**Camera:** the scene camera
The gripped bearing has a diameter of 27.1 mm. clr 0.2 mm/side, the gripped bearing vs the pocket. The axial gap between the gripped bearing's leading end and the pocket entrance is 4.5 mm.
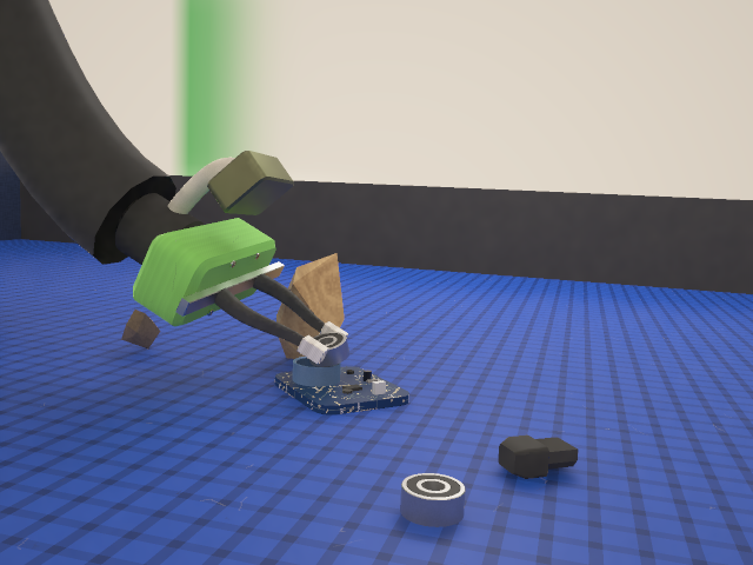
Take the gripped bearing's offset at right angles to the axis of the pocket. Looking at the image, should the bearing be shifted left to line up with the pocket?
Yes
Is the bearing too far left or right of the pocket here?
right
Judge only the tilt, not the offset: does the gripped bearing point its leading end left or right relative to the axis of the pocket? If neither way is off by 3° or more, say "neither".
Right
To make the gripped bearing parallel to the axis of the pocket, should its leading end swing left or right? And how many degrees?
Left, 14°
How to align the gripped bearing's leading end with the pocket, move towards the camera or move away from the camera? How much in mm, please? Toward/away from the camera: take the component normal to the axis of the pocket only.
Unclear from this view: somewhere between 4.0 mm towards and 10.0 mm away. A closer look or another angle would help.
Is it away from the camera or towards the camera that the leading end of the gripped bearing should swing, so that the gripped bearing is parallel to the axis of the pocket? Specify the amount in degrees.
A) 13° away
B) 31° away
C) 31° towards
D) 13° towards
D
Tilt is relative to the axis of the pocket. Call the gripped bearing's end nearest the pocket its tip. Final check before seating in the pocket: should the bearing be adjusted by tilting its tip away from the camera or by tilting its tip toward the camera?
It should be adjusted by tilting its tip 13° toward the camera.
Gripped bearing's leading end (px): (329, 356)
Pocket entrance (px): (316, 361)
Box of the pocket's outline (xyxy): [296, 356, 337, 366]
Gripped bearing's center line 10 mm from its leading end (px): (326, 343)
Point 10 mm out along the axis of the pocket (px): (317, 346)
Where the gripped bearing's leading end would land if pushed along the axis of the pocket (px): (329, 363)
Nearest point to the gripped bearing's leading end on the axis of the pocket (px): (317, 355)
